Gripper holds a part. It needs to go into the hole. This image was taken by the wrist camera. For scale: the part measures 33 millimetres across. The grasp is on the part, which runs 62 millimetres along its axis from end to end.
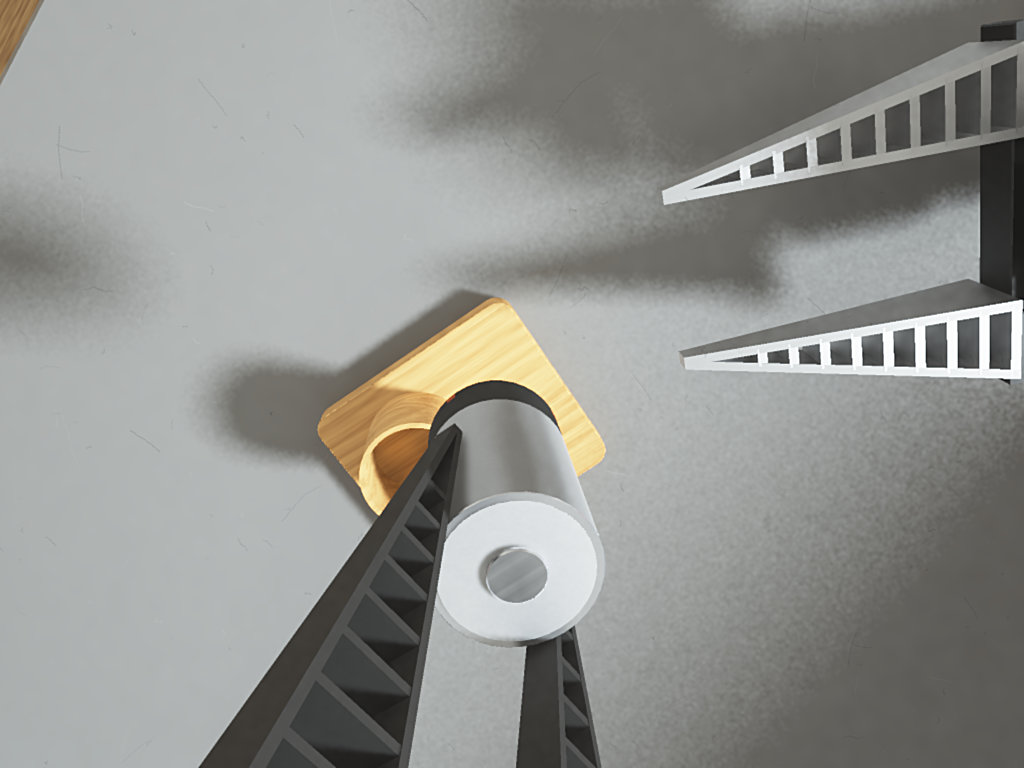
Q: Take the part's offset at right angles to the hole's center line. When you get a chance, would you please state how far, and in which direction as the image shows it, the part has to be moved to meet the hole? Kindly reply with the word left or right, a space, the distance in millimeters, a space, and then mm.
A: left 22.1 mm
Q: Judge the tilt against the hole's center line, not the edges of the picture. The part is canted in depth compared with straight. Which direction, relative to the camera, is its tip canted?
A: Toward the camera
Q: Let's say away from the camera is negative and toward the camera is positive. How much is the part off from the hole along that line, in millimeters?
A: +34.8 mm
